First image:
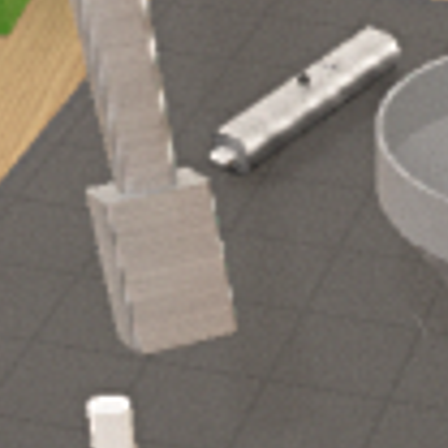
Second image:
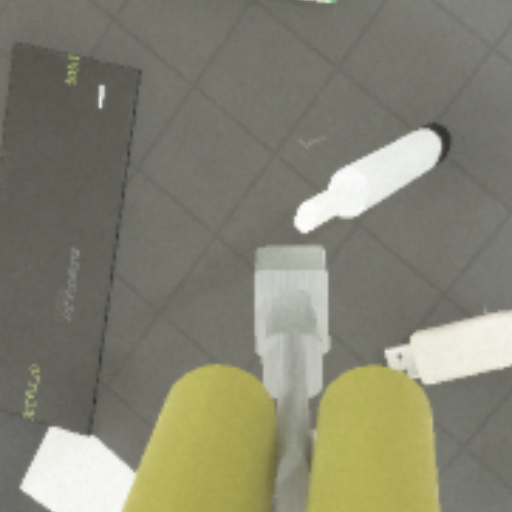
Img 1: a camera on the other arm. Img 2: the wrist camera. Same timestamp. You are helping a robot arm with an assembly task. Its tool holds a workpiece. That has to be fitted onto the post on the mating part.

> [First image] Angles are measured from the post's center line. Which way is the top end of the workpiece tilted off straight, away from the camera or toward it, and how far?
Away from the camera, 19 degrees
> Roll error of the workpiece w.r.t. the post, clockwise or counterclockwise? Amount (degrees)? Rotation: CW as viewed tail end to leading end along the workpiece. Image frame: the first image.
22° counterclockwise
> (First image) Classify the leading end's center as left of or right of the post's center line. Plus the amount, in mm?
9.2 mm right
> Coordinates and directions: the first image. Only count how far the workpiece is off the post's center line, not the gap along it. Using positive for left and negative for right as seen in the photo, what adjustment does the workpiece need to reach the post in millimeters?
+9.2 mm
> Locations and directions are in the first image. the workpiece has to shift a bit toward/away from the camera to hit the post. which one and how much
toward, 2.1 mm
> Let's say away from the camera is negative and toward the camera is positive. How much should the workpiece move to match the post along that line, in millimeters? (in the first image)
+2.1 mm
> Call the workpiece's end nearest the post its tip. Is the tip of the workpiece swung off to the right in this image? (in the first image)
Yes.
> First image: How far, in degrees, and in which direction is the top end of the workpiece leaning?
5° to the left
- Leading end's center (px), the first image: (178, 335)
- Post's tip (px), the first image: (108, 404)
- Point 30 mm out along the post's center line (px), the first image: (79, 186)
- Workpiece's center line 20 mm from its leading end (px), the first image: (143, 170)
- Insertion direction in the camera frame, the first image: [-0.03, 0.72, 0.69]
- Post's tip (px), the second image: (306, 217)
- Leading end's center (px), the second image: (291, 285)
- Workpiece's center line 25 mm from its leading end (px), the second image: (291, 324)
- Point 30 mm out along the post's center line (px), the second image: (238, 256)
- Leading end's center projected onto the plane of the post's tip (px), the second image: (306, 274)
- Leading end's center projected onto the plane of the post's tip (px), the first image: (183, 387)
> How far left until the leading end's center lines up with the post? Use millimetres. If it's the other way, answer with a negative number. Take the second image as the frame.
0.1
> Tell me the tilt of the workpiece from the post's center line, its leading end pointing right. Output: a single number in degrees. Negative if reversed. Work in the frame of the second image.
-20
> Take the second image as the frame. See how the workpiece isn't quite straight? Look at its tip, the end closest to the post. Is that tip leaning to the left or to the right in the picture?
Left
